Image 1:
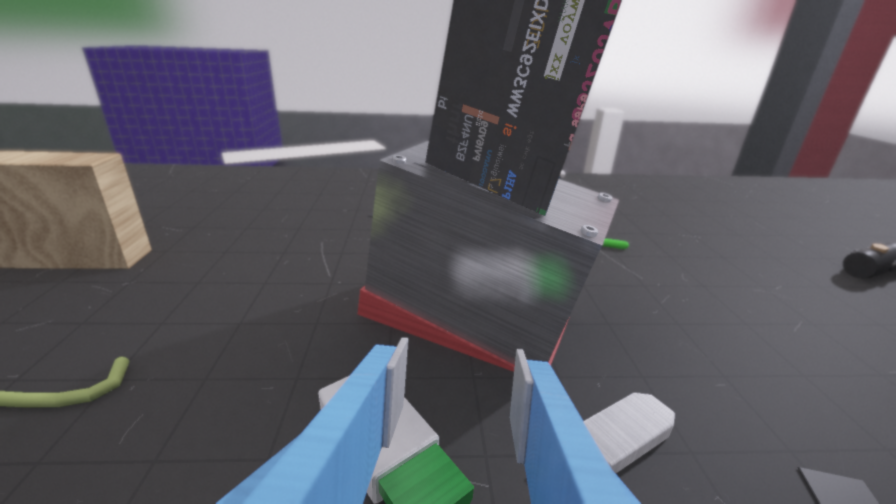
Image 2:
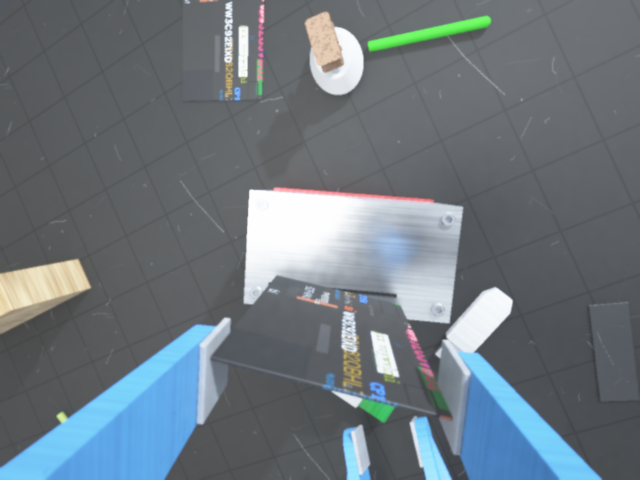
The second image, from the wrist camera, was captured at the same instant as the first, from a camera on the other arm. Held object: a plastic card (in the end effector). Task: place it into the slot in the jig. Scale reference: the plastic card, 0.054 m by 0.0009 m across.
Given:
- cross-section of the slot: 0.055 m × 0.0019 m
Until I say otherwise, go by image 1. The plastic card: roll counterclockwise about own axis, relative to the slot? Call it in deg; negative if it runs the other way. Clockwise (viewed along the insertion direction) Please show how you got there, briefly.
Across its tip, its midline runs from [428, 163] to [541, 214]
Matched to the slot, that would run from [423, 165] to [545, 211]
So it's rolled about 8° clockwise
So: -8
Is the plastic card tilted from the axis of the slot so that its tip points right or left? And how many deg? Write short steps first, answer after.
Tip at [481, 187]
50 mm back along its center line: [517, 43]
If it were straight, that would be at [518, 43]
The difference has a component of 0.2 px left
At about 3.16 px/mm, that's 0.2 / 3.16 = 0.1 mm
Its back end leans asin(0.1 / 50) = 0° that way
So: 0 degrees
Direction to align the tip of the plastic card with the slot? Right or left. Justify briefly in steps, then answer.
Tip at [481, 187], slot at [475, 185]
Gap along the axis ≈ 0.2 mm
Pushed straight in, it lands at [481, 187]
Its miss has a component of 6.3 px right
Scale that way ≈ 2.63 px/mm
Offset = 6.3 / 2.63 = 2.4 mm
So: Left
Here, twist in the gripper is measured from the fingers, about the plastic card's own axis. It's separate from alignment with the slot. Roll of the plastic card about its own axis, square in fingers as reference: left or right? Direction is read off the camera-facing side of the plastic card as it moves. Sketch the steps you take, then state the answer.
Across its tip, its midline runs from [428, 163] to [541, 214]
Square in the fingers, that would run from [423, 165] to [545, 211]
So it's rolled about 8° left
So: Left
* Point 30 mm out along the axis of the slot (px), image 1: [494, 105]
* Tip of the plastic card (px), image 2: [337, 290]
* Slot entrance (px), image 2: [331, 290]
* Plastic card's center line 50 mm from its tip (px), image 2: [334, 331]
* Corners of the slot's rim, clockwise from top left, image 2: [269, 282], [396, 293], [395, 298], [269, 286]
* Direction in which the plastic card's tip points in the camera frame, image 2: [0.08, -0.11, 0.99]
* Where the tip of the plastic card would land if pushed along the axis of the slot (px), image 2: [337, 290]
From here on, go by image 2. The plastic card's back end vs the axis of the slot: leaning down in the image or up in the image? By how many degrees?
0 degrees
